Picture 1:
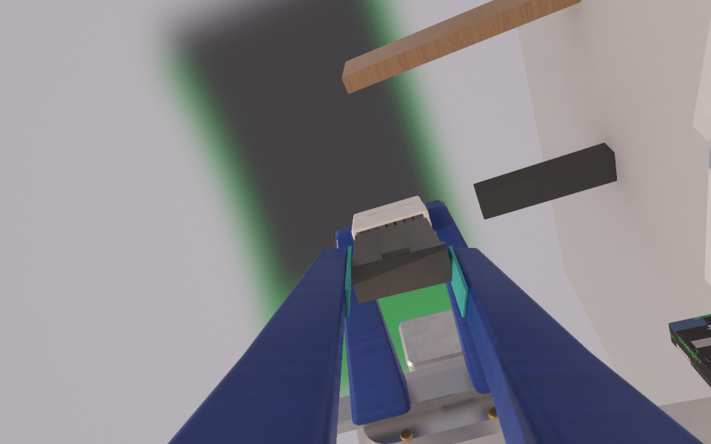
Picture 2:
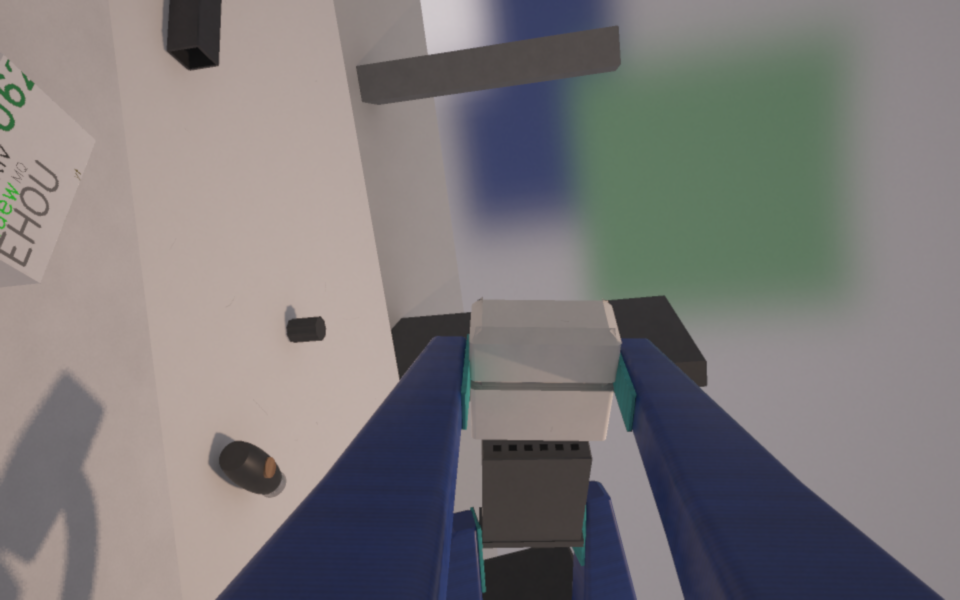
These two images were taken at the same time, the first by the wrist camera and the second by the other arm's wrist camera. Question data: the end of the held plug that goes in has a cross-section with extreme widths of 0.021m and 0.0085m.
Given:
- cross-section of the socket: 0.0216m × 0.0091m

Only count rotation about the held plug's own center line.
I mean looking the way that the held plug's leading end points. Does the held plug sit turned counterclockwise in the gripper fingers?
Yes

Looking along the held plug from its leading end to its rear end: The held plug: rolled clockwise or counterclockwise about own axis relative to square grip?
Clockwise

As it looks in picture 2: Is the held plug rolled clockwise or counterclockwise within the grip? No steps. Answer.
Clockwise

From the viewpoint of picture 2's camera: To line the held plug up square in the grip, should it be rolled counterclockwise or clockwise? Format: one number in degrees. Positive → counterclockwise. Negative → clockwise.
14.5
